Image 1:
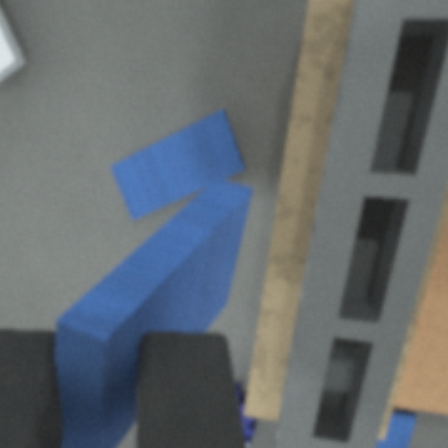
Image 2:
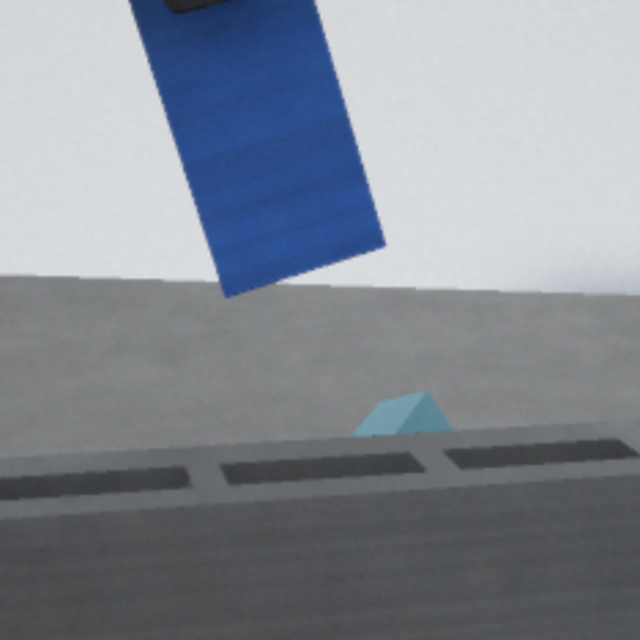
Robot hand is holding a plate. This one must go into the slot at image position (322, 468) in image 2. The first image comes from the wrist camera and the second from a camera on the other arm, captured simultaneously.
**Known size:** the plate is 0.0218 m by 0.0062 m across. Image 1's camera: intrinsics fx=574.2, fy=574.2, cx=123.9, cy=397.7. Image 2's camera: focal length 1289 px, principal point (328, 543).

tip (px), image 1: (222, 244)
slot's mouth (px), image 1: (371, 262)
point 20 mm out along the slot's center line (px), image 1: (382, 286)
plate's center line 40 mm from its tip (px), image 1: (104, 374)
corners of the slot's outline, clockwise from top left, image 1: (364, 195), (409, 199), (378, 323), (337, 318)
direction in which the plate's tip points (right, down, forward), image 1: [0.48, -0.58, 0.65]
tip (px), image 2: (305, 272)
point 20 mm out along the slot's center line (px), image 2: (324, 297)
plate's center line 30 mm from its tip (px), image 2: (232, 38)
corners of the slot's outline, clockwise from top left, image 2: (218, 463), (409, 451), (428, 472), (229, 485)
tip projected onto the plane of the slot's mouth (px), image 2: (304, 405)
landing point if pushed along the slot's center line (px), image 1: (235, 229)
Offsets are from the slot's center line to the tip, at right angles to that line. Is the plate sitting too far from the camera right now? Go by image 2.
Yes
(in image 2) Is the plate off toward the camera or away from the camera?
away from the camera
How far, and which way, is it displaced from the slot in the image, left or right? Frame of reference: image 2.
2.4 mm left
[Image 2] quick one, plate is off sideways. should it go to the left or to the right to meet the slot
to the right
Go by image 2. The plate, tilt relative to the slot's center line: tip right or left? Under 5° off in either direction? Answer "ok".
right
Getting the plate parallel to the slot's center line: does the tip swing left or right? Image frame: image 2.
left
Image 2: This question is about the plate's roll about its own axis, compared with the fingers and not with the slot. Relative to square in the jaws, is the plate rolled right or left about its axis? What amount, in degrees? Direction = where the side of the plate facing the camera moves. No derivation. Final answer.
left, 5°
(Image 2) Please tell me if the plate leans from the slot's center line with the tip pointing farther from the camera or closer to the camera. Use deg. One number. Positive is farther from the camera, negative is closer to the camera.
-9
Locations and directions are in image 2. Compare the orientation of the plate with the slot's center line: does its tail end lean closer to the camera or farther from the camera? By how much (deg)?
farther, 9°
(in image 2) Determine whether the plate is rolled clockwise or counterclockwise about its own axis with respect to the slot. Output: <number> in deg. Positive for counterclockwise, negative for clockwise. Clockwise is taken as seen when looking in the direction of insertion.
-8
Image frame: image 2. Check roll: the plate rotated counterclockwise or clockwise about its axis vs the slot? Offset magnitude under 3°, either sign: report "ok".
clockwise
